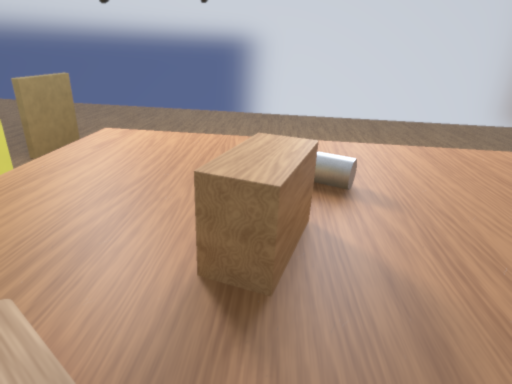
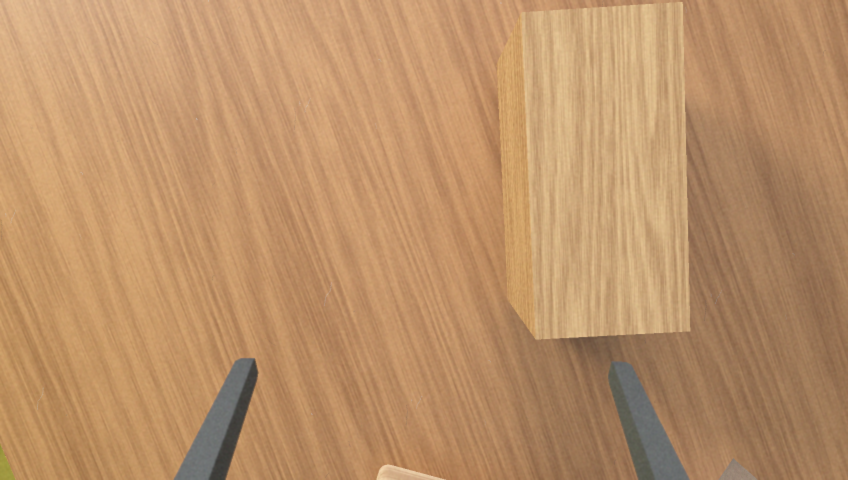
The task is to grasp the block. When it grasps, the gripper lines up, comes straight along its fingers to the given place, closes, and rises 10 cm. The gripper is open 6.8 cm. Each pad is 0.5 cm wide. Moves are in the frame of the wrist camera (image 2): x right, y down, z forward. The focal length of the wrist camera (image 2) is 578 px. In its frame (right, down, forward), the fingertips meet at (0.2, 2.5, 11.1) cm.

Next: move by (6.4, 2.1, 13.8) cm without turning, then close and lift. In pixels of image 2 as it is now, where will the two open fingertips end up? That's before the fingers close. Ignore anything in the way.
(496, 345) and (655, 347)

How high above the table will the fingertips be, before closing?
2.9 cm

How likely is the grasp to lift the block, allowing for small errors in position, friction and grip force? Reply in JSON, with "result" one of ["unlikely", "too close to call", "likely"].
{"result": "unlikely"}

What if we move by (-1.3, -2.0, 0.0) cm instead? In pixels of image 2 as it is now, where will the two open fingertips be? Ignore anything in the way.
(192, 259) and (544, 262)

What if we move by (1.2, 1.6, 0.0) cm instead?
(317, 446) and (670, 451)
